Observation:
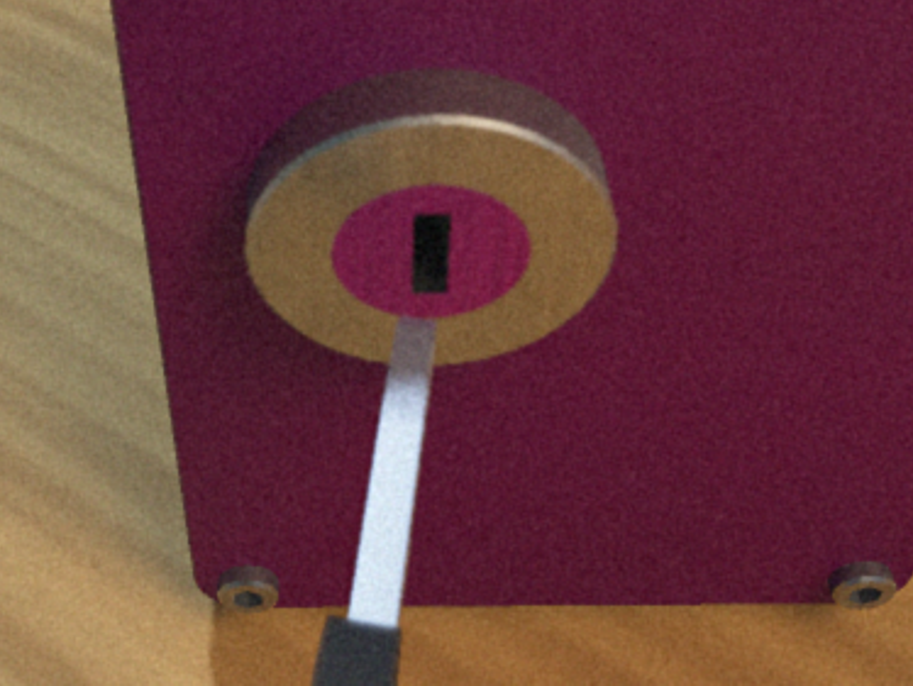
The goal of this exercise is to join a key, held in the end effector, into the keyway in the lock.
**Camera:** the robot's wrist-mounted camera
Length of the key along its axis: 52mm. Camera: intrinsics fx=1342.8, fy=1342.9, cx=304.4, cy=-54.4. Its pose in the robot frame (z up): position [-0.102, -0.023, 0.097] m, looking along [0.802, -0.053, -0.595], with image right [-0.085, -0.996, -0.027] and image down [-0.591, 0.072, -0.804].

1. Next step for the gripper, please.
Swing the key's rear end 10° right, pivoting on its tip. Shift the key 1.3 mm right and 1.8 mm to the far side. Then push it straight in.
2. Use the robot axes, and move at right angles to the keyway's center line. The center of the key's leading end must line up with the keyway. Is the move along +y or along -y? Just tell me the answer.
-y
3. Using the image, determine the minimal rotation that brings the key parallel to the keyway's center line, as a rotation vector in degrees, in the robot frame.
[0, 0, 10]
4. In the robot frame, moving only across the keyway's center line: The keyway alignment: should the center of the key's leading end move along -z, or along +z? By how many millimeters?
1.6 mm -z
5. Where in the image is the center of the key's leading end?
[417, 330]
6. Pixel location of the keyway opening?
[430, 254]
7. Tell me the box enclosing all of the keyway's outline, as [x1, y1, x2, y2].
[410, 212, 452, 293]
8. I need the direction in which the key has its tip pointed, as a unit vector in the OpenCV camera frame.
[0.18, -0.58, 0.79]
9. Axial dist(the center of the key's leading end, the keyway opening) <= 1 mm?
No
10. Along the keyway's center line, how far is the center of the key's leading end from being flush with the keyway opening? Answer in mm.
7.9 mm
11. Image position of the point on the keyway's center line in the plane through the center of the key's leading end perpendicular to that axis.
[438, 345]
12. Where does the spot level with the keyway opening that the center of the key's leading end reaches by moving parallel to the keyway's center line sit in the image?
[411, 239]
